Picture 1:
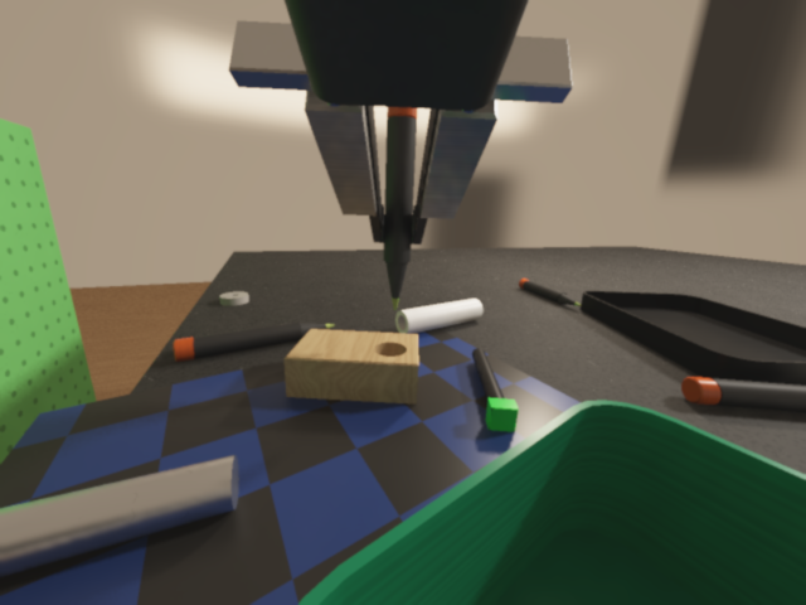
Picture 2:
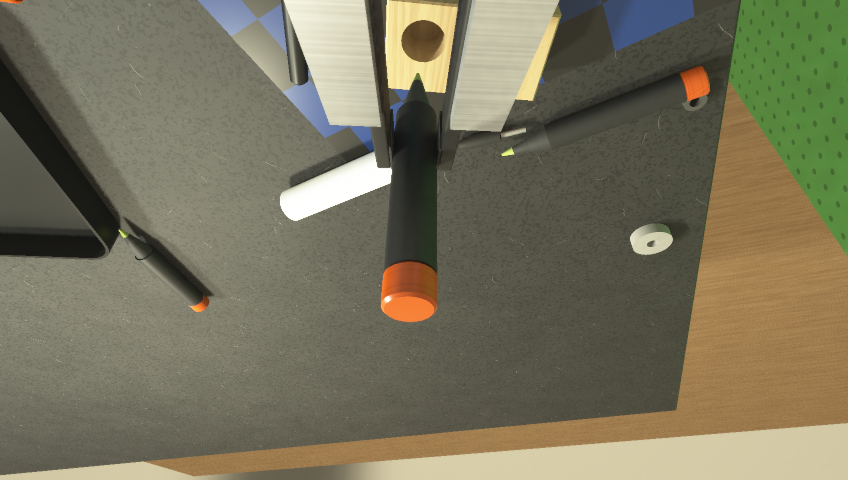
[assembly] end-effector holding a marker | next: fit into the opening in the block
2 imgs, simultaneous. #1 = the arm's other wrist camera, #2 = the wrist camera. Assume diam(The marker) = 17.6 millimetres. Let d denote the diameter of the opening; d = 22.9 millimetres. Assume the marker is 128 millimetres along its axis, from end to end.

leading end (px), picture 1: (395, 309)
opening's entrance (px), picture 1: (390, 349)
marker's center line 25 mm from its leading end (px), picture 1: (396, 273)
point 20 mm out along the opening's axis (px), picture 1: (391, 321)
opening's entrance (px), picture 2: (423, 41)
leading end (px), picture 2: (417, 74)
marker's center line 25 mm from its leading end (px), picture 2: (416, 106)
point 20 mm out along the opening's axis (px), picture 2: (422, 63)
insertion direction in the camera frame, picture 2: [0.01, -0.79, 0.62]
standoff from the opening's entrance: 28.8 mm
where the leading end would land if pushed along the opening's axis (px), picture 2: (418, 42)
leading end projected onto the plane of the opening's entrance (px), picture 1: (393, 348)

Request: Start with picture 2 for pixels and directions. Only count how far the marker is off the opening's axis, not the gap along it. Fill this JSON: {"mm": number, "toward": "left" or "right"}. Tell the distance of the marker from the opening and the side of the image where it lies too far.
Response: {"mm": 2.3, "toward": "left"}
